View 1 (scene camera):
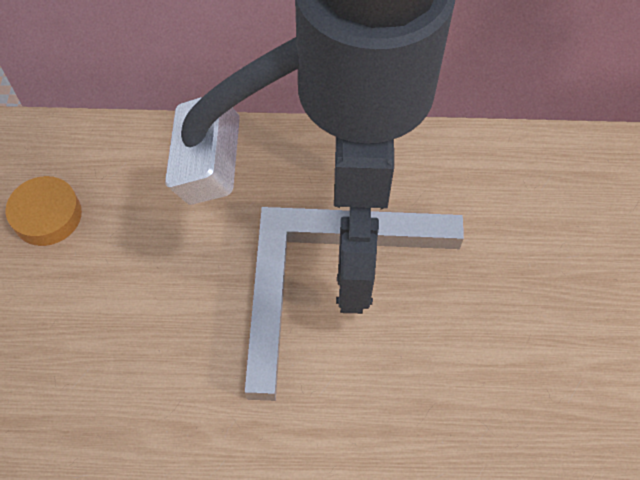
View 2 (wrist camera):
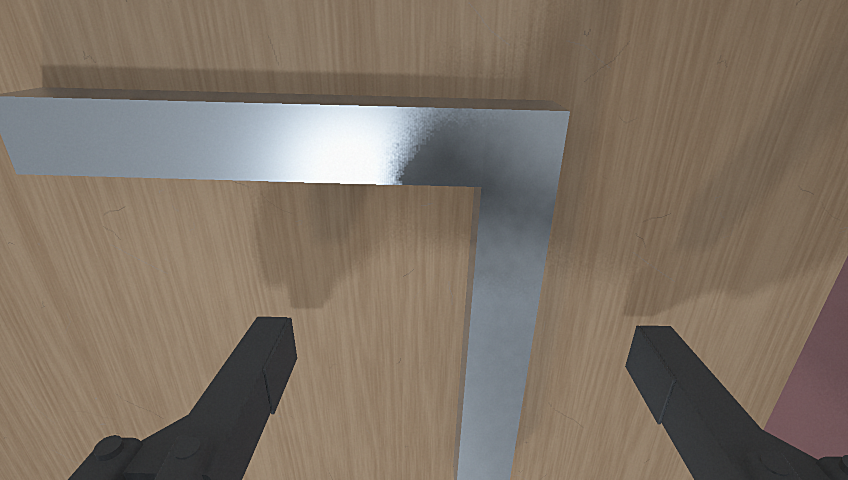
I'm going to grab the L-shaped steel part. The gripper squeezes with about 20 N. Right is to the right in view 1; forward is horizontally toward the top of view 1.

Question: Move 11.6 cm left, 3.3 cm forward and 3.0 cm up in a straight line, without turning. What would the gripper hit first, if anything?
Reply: Nothing
